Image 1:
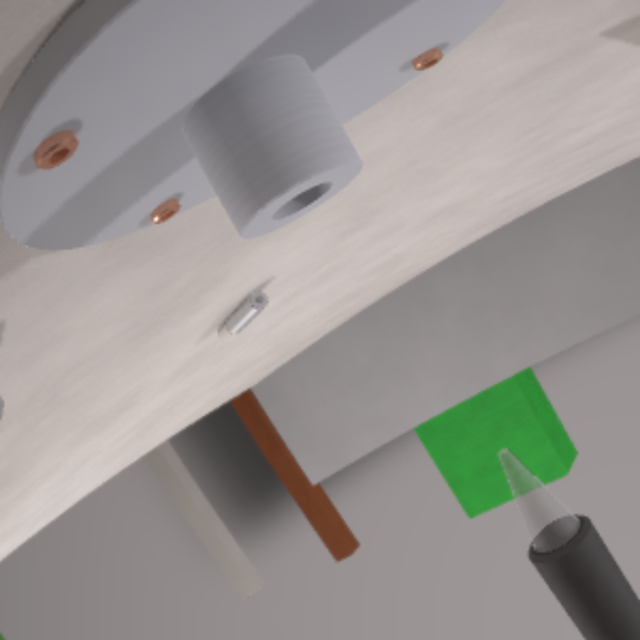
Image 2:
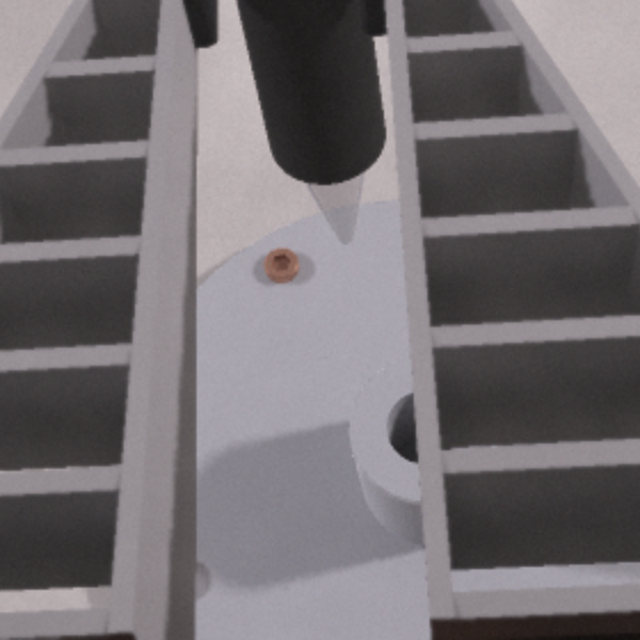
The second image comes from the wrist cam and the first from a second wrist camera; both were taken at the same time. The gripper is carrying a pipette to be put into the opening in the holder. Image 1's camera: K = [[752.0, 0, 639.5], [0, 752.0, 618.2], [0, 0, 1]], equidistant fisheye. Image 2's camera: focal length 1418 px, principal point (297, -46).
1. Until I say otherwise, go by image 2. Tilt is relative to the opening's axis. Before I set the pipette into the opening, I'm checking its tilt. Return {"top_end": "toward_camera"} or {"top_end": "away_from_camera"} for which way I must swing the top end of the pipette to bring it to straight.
{"top_end": "toward_camera"}
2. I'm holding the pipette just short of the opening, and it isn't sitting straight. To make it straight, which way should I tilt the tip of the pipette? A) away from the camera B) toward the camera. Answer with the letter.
A
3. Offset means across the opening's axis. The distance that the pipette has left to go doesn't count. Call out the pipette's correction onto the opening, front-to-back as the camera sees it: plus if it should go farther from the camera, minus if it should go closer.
-6.0 mm
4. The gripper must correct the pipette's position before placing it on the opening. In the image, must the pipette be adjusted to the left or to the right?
To the right
